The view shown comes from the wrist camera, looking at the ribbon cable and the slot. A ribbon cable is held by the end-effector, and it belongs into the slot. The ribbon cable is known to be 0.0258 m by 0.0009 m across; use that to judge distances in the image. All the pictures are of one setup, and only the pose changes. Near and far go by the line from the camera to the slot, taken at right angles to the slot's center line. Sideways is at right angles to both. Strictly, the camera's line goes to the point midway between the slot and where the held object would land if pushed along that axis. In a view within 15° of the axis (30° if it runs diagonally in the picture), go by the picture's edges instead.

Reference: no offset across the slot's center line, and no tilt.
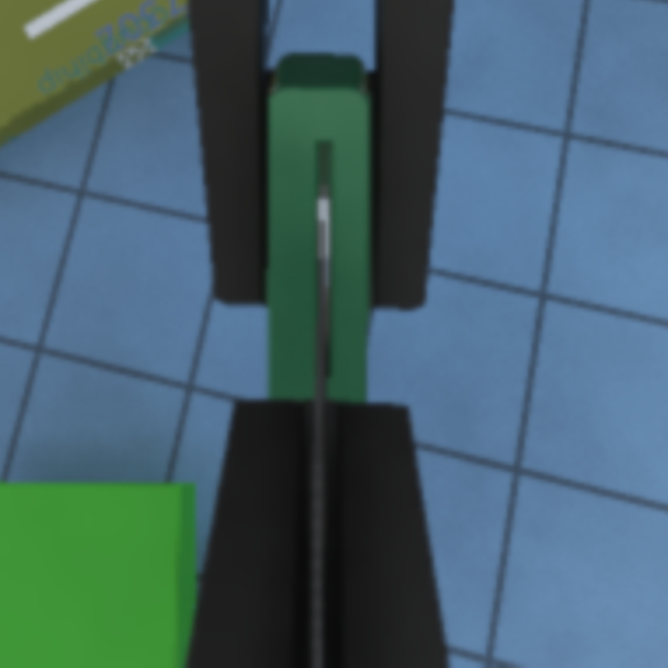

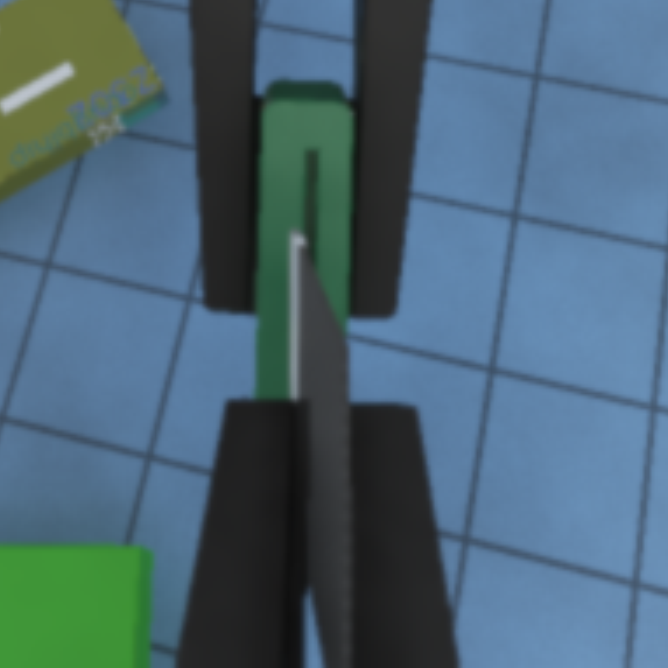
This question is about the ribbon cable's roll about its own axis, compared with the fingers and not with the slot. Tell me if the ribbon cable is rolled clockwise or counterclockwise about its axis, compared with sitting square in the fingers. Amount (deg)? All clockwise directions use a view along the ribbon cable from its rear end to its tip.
counterclockwise, 1 degree
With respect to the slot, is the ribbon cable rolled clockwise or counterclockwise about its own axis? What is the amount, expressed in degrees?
counterclockwise, 2 degrees

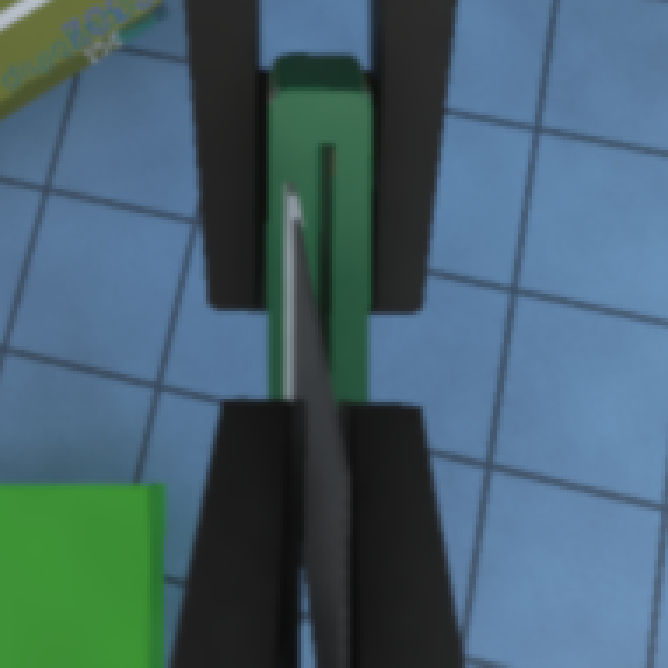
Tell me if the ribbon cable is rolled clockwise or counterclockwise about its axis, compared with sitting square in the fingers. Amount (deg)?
0 degrees
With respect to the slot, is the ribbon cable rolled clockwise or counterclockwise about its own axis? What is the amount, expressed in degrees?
0 degrees

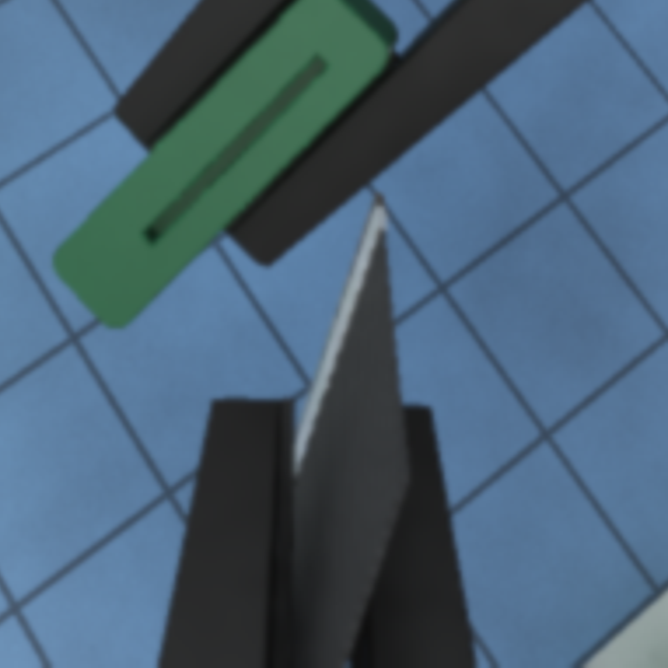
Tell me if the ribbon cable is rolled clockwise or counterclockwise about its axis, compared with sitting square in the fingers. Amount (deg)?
clockwise, 17 degrees
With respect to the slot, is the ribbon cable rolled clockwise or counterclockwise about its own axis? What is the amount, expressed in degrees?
counterclockwise, 26 degrees

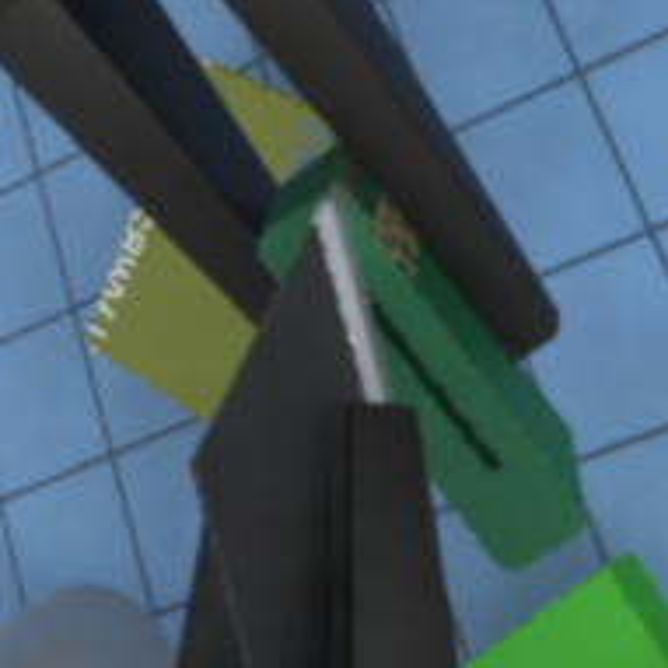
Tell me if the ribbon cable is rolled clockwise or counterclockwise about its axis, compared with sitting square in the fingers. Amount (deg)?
counterclockwise, 16 degrees
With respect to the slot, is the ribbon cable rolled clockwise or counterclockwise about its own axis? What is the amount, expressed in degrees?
clockwise, 22 degrees

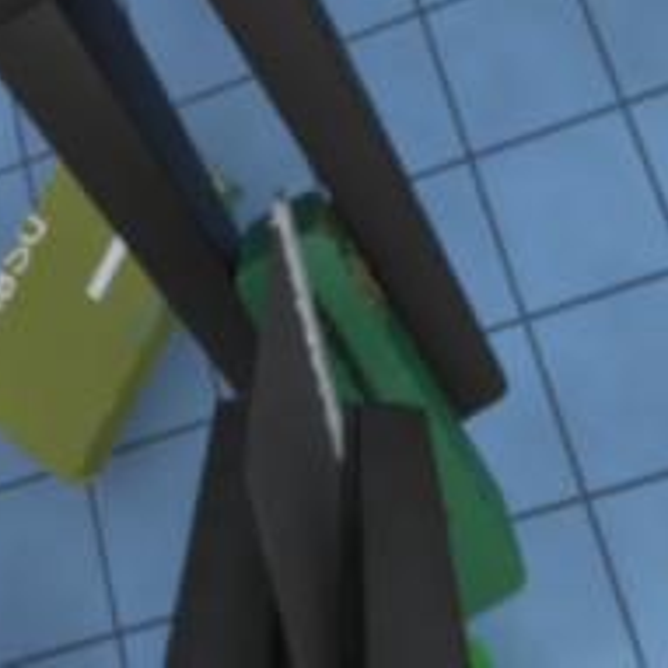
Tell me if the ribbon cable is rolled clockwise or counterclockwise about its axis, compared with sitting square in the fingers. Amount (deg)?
counterclockwise, 14 degrees
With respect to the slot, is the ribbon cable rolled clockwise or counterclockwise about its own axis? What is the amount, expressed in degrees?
clockwise, 17 degrees
